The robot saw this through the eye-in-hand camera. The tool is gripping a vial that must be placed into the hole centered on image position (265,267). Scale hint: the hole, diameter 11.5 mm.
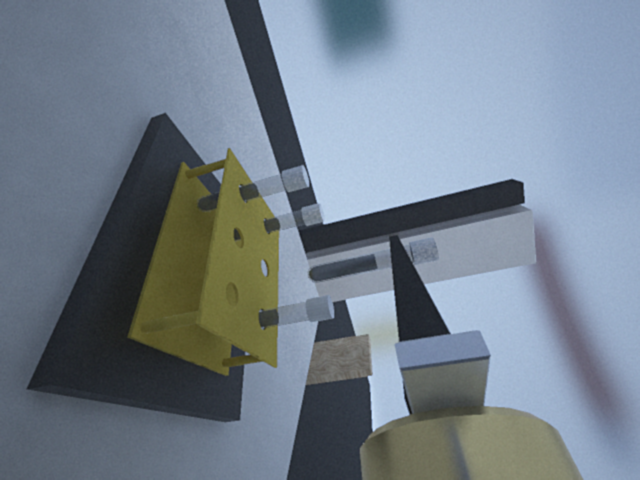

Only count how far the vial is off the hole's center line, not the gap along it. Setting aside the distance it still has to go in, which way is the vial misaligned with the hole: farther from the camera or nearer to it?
Nearer
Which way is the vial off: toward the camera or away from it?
Toward the camera, 10.1 mm.
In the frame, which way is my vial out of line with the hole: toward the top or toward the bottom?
bottom
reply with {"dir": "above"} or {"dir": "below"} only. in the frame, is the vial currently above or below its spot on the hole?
{"dir": "below"}
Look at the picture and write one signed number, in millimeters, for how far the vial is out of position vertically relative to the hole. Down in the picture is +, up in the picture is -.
+9.7 mm
